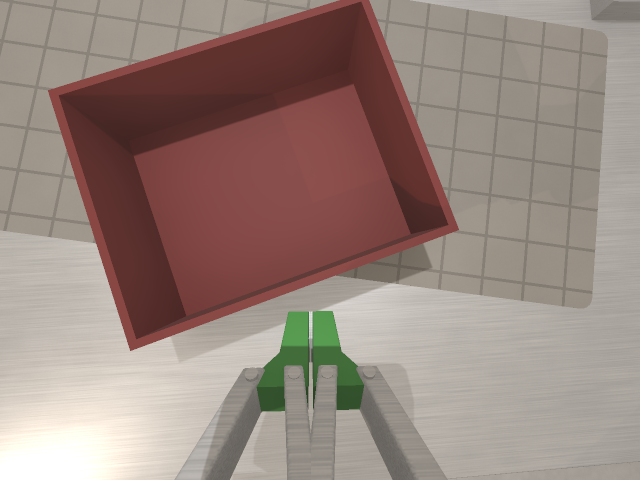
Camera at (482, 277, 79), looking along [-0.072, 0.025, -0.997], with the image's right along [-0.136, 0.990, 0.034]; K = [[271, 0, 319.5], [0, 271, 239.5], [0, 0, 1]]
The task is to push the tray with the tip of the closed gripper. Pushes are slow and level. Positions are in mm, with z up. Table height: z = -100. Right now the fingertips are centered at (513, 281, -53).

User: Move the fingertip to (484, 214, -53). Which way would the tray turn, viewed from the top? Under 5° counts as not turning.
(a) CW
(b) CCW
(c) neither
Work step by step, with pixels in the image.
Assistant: The push goes from (310, 323) to (178, 244).
In the image, it goes mostly left.
The center of mass is at (266, 181). Projected to the push's height, it's at (257, 164).
The push's line passes below the center of mass.
Pushing left, below the center of mass, turns it clockwise.
Answer: a

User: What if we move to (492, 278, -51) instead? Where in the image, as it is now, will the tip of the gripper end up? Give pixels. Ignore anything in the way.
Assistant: (309, 280)

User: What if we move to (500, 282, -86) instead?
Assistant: (314, 288)

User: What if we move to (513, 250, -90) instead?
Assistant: (259, 302)
